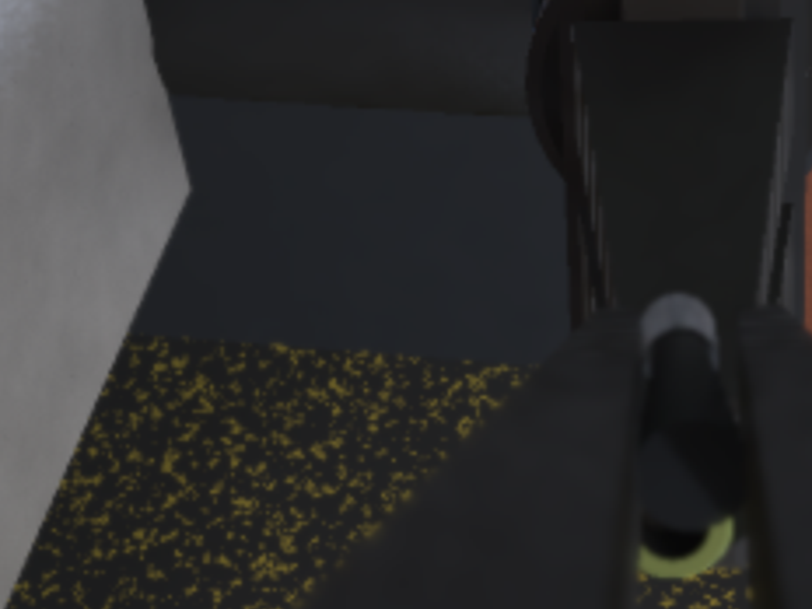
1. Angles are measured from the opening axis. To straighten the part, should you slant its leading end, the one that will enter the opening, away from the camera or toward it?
toward
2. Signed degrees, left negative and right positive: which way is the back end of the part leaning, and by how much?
+2°
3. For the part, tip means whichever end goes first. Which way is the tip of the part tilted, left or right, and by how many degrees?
Left, 2 degrees
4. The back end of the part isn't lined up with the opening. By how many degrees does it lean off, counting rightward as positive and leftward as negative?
+2°
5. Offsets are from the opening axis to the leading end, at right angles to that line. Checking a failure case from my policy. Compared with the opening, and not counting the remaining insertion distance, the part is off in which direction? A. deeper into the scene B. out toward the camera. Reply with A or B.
B
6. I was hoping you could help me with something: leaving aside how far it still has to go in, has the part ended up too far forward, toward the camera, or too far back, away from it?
forward
